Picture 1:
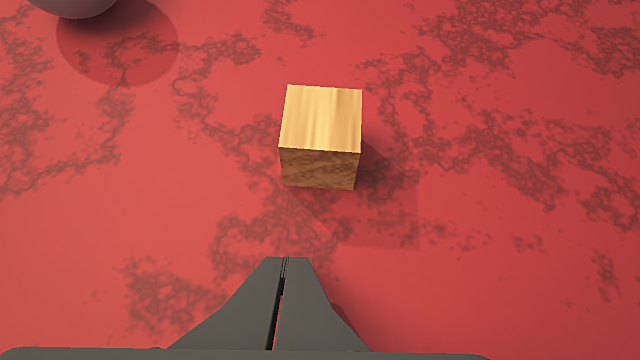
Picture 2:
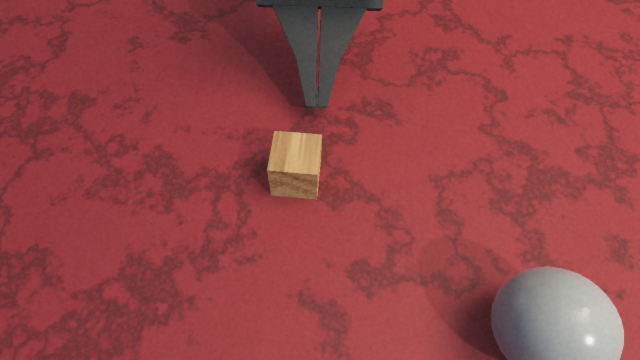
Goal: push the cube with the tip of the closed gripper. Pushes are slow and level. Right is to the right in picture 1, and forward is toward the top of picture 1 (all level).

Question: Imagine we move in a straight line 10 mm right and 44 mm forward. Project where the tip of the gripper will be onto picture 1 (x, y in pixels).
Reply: (315, 161)

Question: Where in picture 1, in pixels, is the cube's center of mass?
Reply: (321, 139)

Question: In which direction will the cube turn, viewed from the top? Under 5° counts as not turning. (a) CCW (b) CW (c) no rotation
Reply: c
